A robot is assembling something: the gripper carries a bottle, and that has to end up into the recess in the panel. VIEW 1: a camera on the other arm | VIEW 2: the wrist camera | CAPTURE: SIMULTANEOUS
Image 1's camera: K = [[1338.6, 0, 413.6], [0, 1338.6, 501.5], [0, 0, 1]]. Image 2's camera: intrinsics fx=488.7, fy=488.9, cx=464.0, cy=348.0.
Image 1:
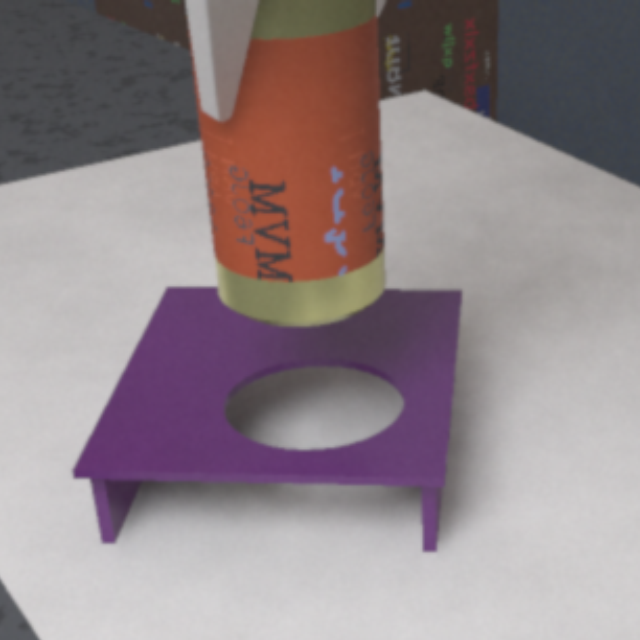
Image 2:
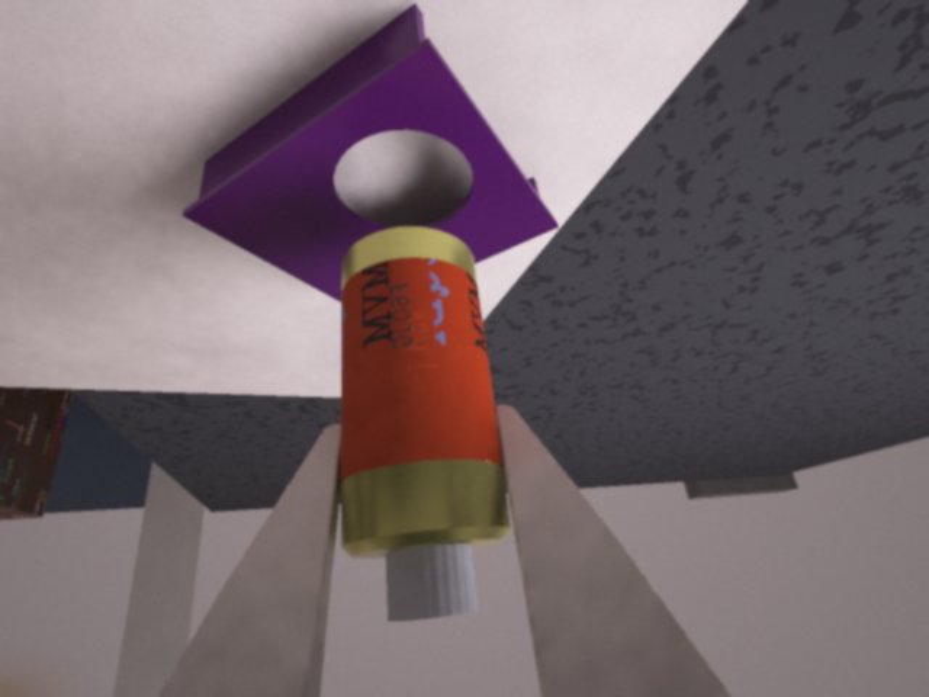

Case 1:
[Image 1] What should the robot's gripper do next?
It's lined up and straight, so slide it straight in.
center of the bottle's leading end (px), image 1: (302, 292)
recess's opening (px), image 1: (314, 401)
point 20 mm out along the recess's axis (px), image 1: (308, 319)
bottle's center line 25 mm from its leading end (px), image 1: (294, 178)
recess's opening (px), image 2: (405, 187)
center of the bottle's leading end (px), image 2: (408, 264)
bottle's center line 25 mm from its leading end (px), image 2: (414, 348)
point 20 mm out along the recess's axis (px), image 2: (408, 244)
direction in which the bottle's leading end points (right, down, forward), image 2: [-0.11, -0.90, 0.43]
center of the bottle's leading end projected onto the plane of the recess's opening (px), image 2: (403, 191)
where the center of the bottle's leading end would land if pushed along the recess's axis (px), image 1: (310, 398)
